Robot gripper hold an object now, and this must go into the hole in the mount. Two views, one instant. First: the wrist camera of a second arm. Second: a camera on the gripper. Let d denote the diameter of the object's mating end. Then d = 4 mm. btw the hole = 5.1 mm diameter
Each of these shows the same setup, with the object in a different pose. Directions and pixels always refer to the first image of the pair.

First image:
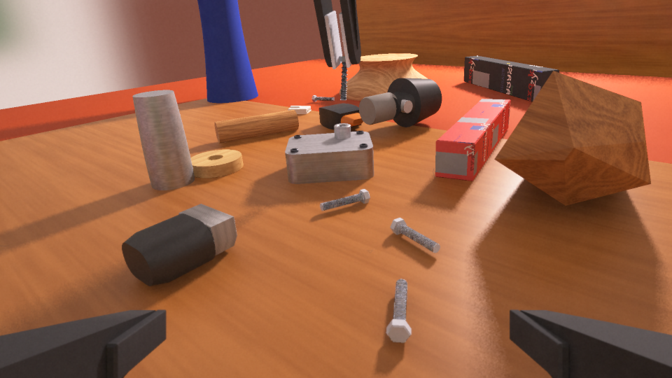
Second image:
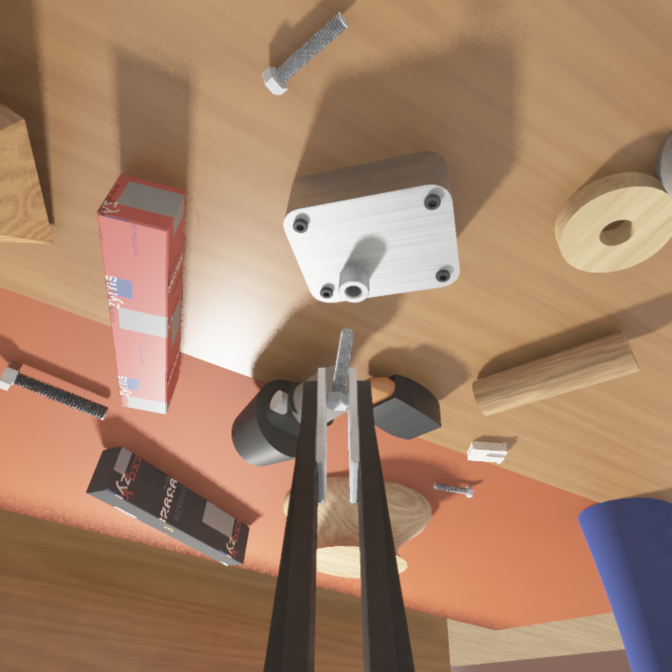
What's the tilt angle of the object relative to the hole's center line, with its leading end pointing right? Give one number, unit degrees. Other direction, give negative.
-6
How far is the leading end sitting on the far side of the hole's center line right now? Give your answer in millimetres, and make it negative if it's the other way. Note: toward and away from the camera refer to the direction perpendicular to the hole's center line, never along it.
2.2

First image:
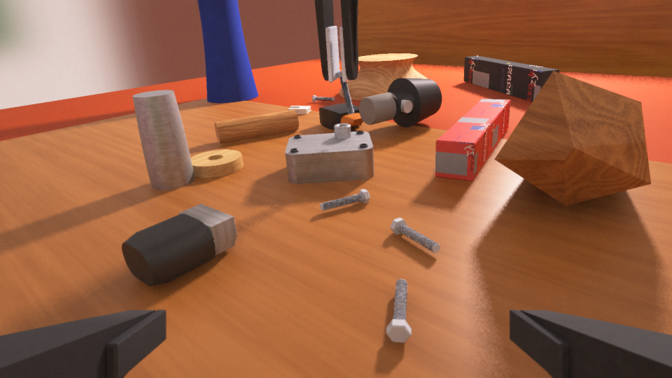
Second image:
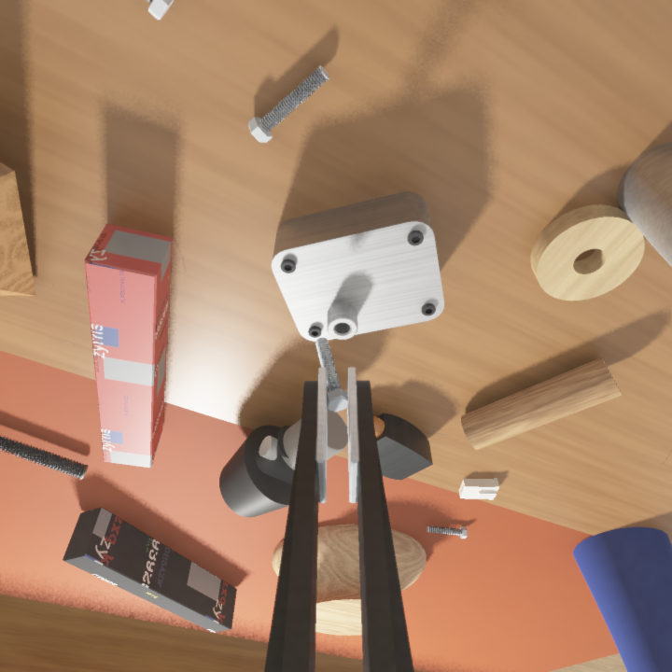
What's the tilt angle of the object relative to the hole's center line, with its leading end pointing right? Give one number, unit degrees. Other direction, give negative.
11
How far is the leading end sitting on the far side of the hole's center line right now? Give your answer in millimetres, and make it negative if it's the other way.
-3.4
